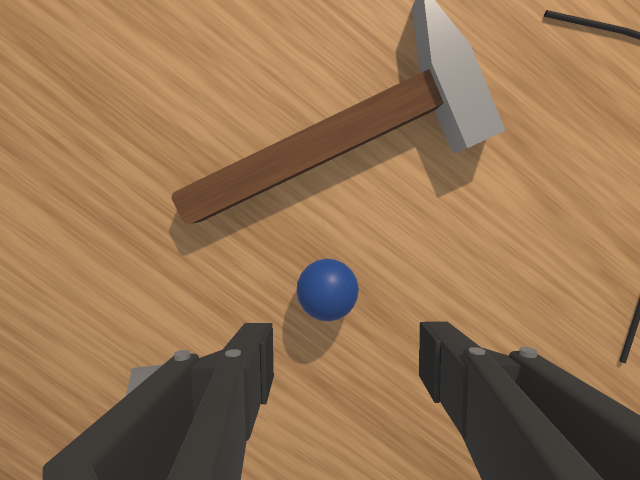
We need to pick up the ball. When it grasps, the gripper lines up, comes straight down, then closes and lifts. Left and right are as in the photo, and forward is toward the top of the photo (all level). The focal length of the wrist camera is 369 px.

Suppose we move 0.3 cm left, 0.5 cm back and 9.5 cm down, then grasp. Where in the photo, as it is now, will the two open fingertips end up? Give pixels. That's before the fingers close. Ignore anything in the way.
[286, 299] and [374, 299]

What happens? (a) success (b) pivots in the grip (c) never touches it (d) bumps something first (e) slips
c

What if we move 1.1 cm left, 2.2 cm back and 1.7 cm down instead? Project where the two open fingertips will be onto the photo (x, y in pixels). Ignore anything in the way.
[255, 382] and [384, 381]

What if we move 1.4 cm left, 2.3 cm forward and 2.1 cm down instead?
[247, 282] and [376, 281]

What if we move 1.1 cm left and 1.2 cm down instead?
[251, 338] and [386, 337]

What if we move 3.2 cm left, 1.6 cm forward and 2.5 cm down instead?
[209, 294] and [335, 293]

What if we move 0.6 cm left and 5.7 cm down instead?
[275, 309] and [380, 308]
